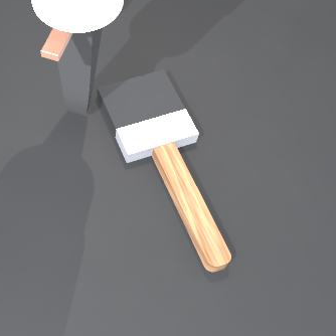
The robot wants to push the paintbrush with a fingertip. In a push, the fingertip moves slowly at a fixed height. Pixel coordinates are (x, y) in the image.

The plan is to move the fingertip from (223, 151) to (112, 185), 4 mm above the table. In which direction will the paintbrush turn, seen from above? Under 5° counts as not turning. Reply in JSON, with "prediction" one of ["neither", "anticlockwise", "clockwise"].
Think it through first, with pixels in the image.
In the image, it goes mostly left.
The center of mass is at (160, 143).
The push's line passes below the center of mass.
Pushing left, below the center of mass, turns it clockwise.
Answer: {"prediction": "clockwise"}
